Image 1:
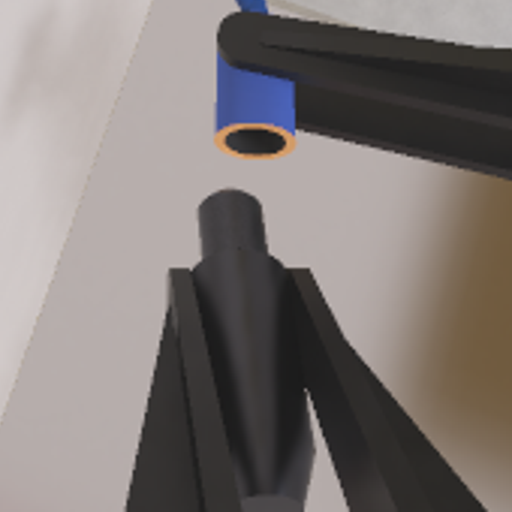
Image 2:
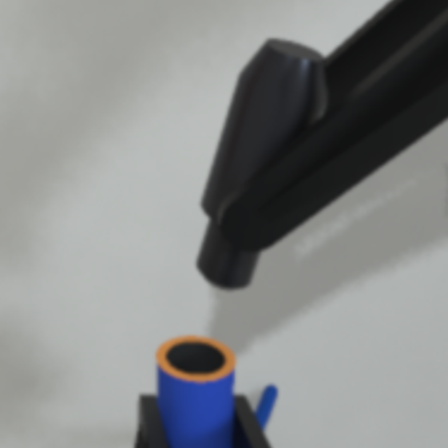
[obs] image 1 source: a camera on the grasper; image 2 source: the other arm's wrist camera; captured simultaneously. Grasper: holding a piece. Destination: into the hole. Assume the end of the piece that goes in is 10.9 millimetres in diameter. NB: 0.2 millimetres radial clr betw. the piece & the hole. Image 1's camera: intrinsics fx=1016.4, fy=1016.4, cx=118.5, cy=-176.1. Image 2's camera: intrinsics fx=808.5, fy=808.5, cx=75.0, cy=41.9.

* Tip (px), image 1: (228,202)
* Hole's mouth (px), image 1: (255,142)
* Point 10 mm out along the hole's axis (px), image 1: (255,195)
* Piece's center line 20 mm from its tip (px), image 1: (241,315)
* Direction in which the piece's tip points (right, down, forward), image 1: [-0.01, -0.55, 0.83]
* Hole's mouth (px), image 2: (195,357)
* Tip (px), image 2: (221,278)
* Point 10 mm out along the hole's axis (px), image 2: (196,308)
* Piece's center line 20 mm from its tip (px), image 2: (250,186)
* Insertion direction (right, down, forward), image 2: [0.02, 0.98, 0.19]
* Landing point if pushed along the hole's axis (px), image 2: (219,343)
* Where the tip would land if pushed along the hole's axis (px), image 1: (229,127)
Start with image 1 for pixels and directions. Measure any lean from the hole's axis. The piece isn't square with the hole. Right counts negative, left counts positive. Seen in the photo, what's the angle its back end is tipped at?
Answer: -7°
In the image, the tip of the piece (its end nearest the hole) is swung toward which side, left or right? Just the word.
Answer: left
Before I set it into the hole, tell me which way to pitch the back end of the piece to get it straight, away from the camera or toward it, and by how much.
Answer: Away from the camera by 13°
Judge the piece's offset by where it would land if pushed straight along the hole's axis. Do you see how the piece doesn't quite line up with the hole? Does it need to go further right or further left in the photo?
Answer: It needs to go further right.
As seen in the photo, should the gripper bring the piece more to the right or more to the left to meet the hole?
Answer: It should bring it more to the right.
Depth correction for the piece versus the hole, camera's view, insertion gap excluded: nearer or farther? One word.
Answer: farther
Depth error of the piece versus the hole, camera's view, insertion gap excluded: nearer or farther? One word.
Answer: nearer
